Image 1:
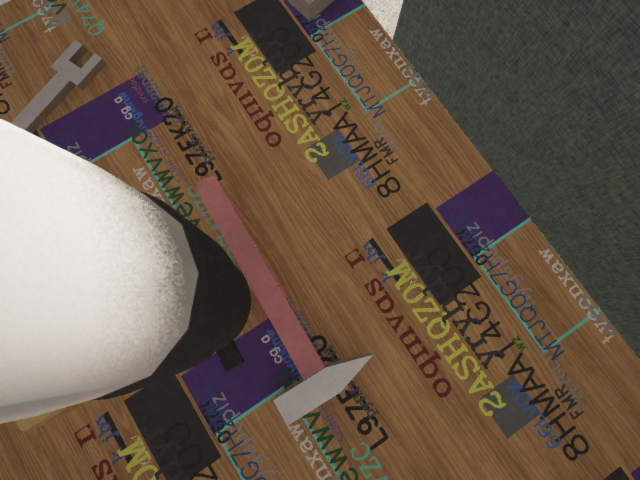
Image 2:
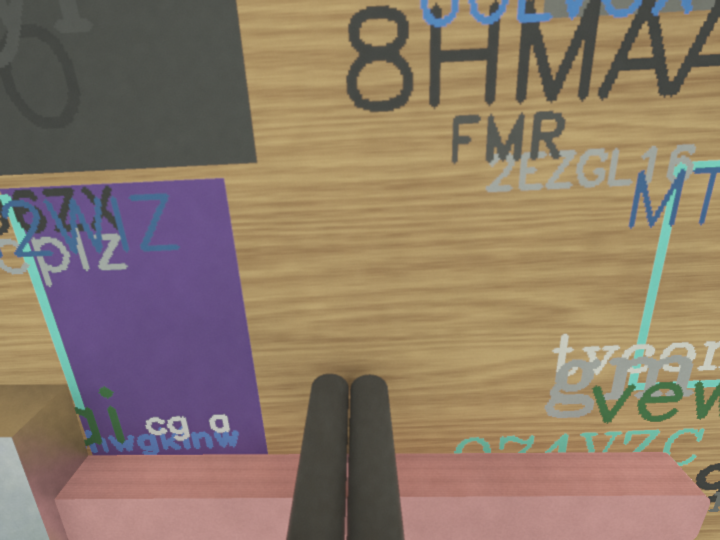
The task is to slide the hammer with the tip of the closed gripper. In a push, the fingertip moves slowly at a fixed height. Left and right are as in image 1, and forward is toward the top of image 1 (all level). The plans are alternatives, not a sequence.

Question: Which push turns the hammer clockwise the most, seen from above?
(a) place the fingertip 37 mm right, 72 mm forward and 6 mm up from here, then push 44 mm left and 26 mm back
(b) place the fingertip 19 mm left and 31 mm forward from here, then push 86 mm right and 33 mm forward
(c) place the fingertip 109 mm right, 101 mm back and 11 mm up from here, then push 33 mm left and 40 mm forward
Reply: (b)

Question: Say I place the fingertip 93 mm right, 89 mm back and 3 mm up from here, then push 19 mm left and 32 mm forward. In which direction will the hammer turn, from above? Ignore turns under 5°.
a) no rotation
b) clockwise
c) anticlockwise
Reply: a

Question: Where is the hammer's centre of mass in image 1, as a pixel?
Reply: (310, 371)

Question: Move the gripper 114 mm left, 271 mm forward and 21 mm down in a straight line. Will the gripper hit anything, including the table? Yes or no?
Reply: Yes

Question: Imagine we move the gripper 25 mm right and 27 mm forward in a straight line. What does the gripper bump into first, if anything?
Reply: The hammer
